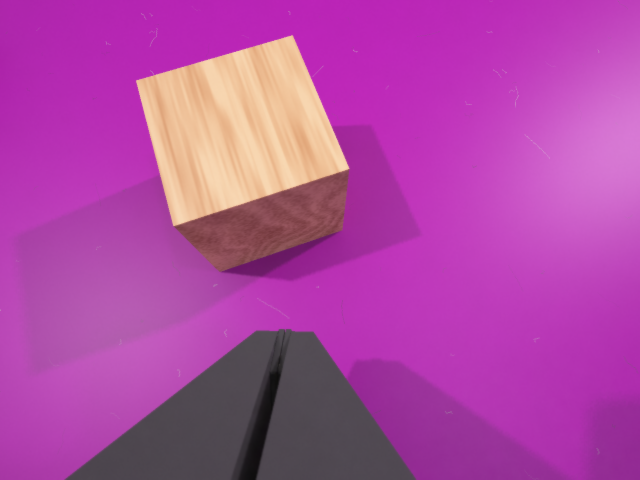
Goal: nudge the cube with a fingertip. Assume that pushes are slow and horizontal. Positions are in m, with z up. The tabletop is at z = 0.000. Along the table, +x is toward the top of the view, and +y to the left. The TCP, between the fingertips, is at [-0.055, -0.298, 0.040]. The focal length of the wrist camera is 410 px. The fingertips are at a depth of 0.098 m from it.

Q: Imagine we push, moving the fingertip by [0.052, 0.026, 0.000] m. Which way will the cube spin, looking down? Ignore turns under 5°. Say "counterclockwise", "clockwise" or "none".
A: clockwise

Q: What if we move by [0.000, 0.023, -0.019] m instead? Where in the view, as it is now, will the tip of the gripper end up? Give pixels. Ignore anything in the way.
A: [211, 353]

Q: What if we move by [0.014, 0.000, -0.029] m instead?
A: [295, 309]

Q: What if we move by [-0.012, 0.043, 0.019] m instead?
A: [44, 406]

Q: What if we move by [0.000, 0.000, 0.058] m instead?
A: [234, 312]
